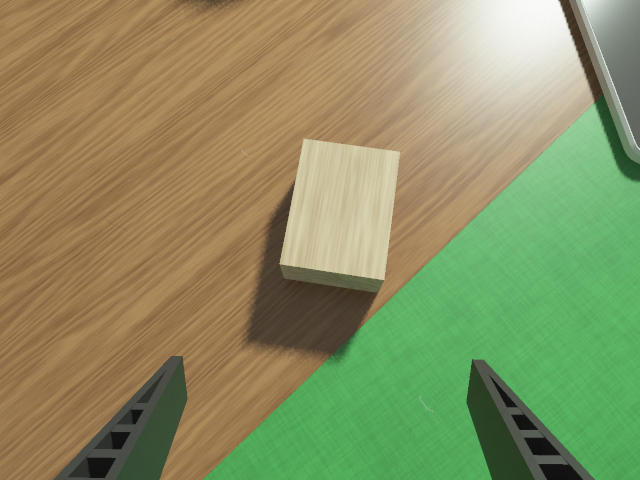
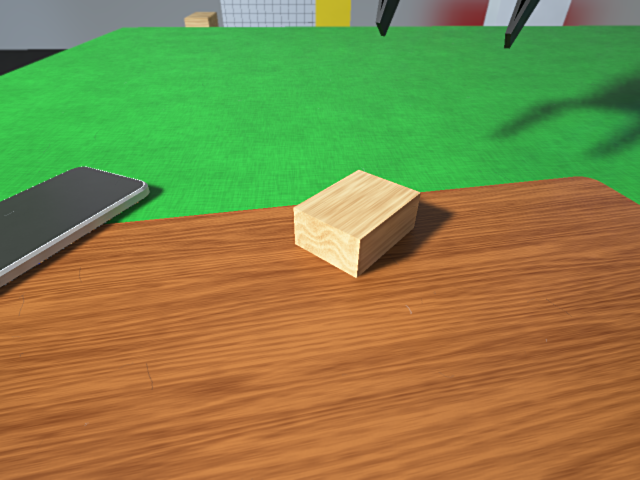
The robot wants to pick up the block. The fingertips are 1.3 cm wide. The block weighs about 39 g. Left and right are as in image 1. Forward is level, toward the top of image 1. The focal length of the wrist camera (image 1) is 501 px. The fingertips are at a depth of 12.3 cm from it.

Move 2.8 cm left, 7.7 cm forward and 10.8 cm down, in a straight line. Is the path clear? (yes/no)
no

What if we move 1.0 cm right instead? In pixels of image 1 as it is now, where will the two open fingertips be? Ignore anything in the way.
(224, 377) and (509, 381)

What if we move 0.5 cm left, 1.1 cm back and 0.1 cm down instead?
(162, 425) and (451, 429)

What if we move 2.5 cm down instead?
(207, 382) and (446, 385)
